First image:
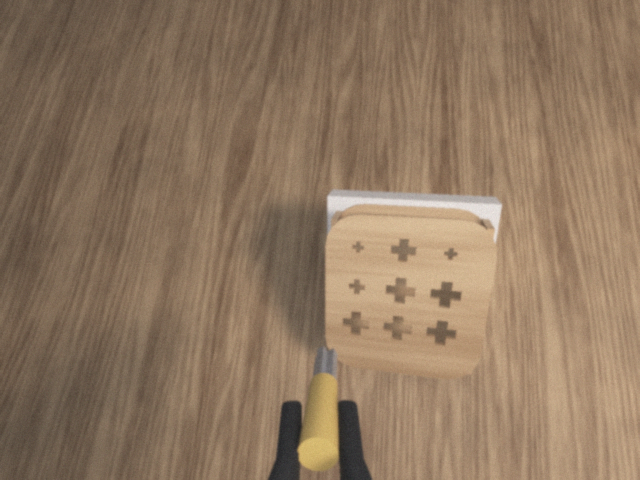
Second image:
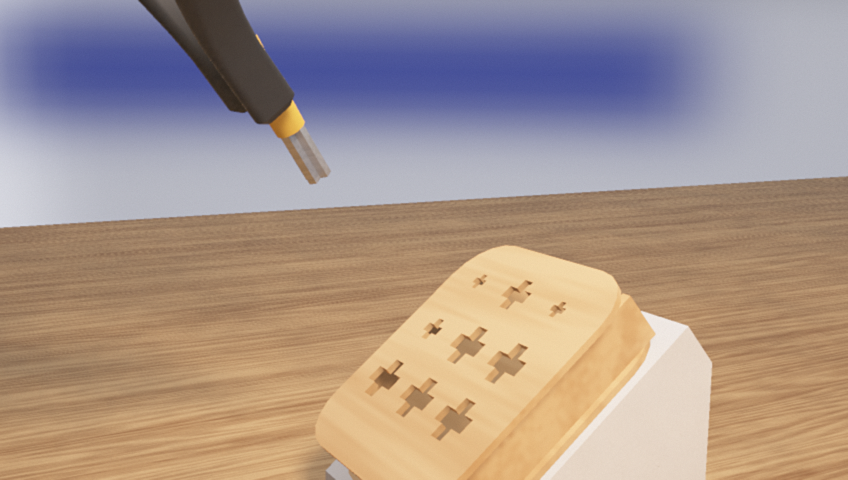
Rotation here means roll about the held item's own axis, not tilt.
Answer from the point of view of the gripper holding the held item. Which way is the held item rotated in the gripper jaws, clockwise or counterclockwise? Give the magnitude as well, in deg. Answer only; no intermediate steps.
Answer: counterclockwise, 31°
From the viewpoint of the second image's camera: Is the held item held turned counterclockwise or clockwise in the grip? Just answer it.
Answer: counterclockwise
